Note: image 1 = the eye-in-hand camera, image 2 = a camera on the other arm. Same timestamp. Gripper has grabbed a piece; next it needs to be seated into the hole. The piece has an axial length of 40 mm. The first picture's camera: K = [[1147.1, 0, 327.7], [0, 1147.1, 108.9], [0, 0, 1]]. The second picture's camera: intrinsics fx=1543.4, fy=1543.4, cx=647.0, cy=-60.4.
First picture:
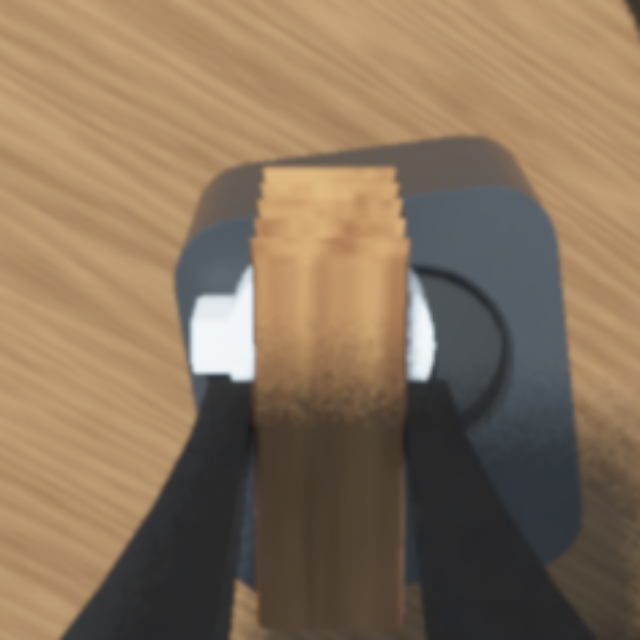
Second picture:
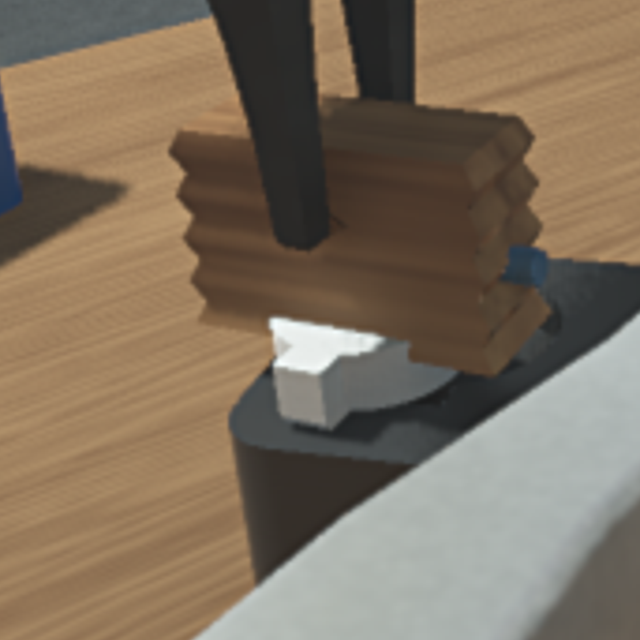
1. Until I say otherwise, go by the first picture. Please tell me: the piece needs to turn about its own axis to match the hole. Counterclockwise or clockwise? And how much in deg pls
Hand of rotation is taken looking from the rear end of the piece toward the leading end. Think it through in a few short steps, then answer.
Across its leading end, its midline runs from (221, 318) to (437, 318)
Matched to the hole, that would run from (223, 332) to (436, 304)
So it's rolled about 8° clockwise
=> Counterclockwise, 8 deg
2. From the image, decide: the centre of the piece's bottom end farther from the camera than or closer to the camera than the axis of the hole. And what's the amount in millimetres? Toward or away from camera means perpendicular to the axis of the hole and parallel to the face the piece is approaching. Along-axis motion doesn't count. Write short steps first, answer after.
The first picture: leading end at (329, 318), hole at (410, 361)
The second picture: leading end at (378, 357), hole at (461, 327)
Let g be the gap along the axis, d the offset away from the first picture's camera, and s the offset to the right in the first picture
s ≈ -12.1 mm
In the first picture it looks -8.3 mm out along the axis: 0.45 g + 0.89 d + 0.06 s = -8.3
In the second picture it looks -2.6 mm out along the axis: 0.87 g - 0.23 d + 0.44 s = -2.6
Solving: g = 0.8 mm, d = -8.9 mm
=> Closer, 8.9 mm
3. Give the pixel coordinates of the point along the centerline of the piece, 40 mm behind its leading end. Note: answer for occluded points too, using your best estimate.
(329, 453)
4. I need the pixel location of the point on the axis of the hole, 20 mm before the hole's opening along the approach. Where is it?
(419, 425)
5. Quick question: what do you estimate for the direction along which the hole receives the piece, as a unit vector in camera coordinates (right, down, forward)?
[0.00, -0.24, 0.97]
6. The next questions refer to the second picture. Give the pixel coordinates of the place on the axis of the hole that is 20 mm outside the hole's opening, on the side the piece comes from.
(448, 217)
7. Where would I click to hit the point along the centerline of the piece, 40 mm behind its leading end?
(347, 124)
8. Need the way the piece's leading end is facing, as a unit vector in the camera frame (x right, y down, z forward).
[0.06, 0.96, 0.29]
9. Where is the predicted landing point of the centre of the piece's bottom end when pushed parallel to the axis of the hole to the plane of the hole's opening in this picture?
(378, 361)
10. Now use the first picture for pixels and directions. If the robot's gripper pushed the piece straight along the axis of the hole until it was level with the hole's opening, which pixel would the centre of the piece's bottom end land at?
(329, 316)
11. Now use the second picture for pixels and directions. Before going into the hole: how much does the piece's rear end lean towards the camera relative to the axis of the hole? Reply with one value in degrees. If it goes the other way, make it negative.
0
